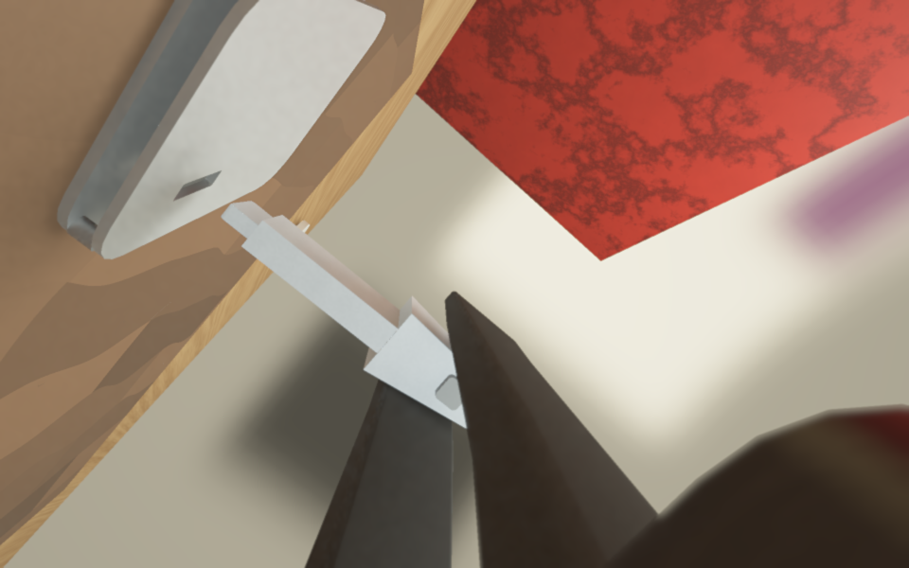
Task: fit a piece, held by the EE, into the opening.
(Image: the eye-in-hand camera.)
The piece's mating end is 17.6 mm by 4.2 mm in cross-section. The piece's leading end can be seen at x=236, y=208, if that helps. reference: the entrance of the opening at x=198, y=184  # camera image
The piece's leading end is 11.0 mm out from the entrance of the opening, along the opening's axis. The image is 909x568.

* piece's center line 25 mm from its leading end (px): x=316, y=272
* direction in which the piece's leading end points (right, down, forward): [-0.75, -0.63, -0.17]
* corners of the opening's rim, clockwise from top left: x=183, y=184, x=222, y=169, x=211, y=185, x=172, y=201
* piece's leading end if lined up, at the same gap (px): x=234, y=213

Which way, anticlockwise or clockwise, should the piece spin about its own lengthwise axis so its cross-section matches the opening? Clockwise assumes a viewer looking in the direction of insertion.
anticlockwise

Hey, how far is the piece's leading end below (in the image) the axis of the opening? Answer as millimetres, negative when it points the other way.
-1.3

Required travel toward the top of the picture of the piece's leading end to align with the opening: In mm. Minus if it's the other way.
-1.3
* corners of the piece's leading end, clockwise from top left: x=231, y=203, x=251, y=200, x=241, y=212, x=220, y=216
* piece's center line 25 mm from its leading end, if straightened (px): x=316, y=272
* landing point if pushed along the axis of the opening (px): x=200, y=178

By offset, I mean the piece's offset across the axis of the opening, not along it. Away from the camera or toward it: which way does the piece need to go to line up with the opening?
away

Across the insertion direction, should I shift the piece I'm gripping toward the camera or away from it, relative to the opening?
I should shift it away from the camera.

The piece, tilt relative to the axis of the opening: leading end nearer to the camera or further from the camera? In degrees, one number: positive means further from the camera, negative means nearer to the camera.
0

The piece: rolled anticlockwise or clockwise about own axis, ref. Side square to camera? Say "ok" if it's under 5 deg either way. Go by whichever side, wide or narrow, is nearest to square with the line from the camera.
anticlockwise
